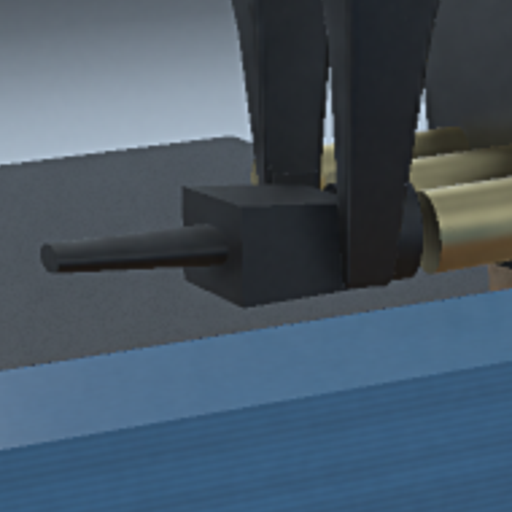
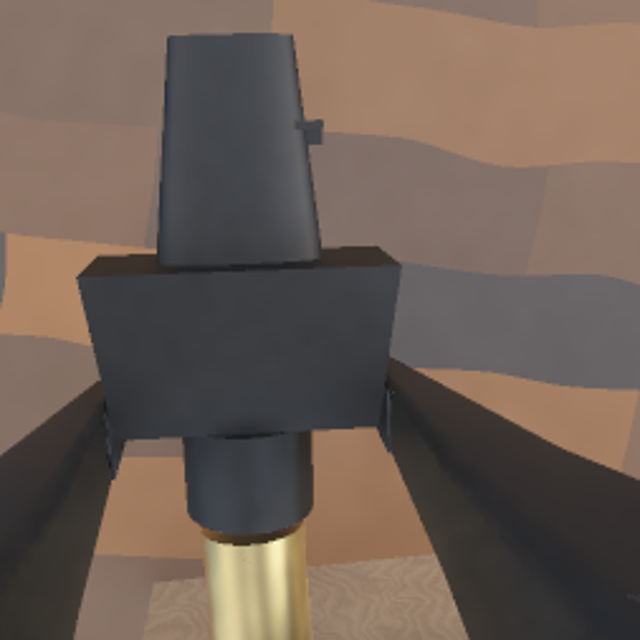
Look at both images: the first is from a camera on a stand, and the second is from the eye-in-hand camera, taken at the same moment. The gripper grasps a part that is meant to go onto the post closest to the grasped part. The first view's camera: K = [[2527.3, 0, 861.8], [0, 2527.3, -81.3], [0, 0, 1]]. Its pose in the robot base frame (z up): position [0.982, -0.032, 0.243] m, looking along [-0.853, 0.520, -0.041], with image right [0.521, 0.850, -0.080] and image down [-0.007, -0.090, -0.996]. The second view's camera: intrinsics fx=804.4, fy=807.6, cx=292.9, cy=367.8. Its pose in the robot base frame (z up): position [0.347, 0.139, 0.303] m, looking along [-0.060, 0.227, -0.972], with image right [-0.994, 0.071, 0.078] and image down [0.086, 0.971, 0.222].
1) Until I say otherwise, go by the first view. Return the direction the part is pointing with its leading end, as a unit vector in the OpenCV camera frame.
[0.87, -0.02, 0.49]
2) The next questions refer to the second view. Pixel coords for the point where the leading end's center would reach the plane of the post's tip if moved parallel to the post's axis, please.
(252, 526)
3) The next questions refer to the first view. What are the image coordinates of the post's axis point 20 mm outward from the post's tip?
(353, 244)
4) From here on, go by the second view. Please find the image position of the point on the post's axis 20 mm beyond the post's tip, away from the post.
(244, 433)
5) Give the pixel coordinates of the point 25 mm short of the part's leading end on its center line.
(245, 392)
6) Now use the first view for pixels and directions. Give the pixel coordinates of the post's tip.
(425, 232)
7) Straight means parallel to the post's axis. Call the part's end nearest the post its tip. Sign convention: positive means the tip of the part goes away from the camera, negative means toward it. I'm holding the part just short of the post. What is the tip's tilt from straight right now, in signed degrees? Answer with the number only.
-2
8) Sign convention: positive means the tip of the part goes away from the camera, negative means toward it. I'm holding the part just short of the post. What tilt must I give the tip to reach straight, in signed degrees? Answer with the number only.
2
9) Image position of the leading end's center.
(407, 227)
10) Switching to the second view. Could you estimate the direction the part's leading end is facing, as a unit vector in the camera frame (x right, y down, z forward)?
[0.02, 0.96, 0.29]
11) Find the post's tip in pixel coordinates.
(252, 522)
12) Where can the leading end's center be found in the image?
(250, 505)
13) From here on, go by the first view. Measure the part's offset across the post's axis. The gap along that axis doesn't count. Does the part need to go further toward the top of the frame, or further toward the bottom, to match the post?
Further toward the bottom
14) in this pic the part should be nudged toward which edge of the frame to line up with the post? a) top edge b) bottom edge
b
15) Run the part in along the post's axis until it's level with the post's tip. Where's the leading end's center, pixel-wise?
(424, 225)
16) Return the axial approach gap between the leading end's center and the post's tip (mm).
5 mm
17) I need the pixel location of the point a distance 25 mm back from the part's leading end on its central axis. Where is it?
(314, 235)
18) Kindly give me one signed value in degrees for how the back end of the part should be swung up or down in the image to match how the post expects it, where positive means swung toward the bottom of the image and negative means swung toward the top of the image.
+4°
